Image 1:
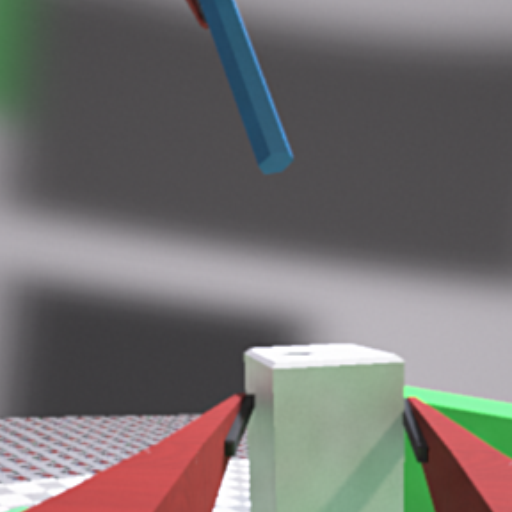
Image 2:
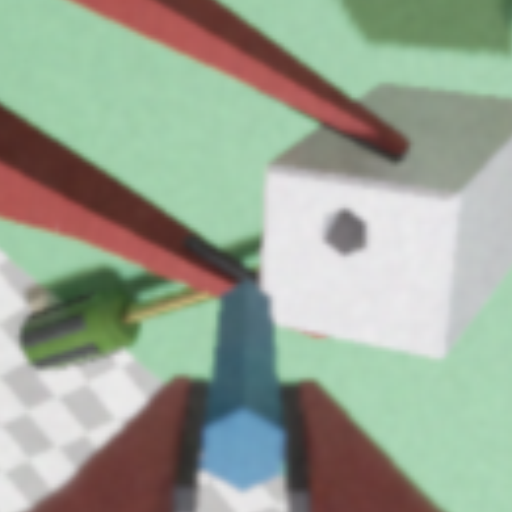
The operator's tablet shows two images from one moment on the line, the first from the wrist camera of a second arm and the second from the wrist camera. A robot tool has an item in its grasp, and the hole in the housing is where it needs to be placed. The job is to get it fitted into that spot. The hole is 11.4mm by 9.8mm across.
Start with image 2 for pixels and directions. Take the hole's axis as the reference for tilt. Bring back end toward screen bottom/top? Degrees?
Toward screen bottom, 12°
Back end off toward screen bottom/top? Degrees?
Toward screen top, 12°
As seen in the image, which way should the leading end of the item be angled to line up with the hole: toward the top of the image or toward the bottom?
top
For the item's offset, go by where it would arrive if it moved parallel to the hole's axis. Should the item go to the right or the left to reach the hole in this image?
The left
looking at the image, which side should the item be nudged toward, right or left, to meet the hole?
left
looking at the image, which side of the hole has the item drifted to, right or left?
right
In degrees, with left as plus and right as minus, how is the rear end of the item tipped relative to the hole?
-23°
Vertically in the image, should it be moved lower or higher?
Lower
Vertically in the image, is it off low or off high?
High
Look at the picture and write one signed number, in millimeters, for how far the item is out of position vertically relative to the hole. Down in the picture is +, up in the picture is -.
-4.4 mm
